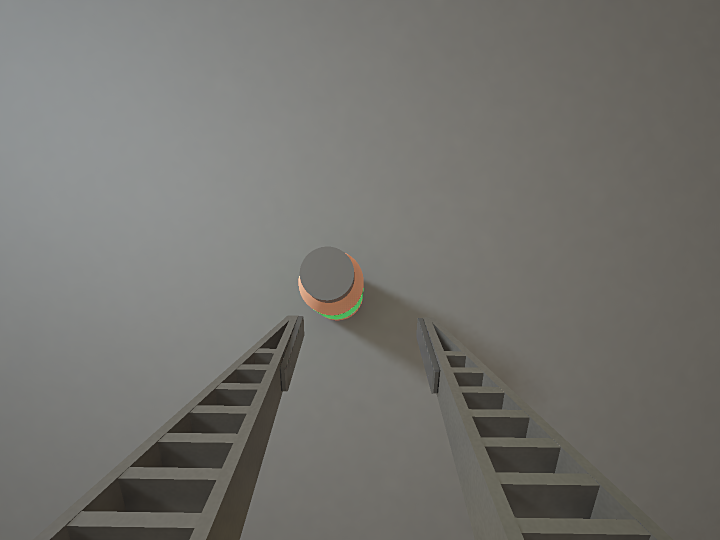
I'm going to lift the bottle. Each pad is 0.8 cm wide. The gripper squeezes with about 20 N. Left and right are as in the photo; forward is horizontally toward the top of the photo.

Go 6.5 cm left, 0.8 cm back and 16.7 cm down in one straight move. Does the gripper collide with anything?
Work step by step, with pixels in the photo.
Path of the gripper's tip: (360, 326) to (279, 344)
Height above the table: 14.4 cm to -2.2 cm
After 15.4 cm, a finger hits the table at (318, 348).
Answer: Yes.
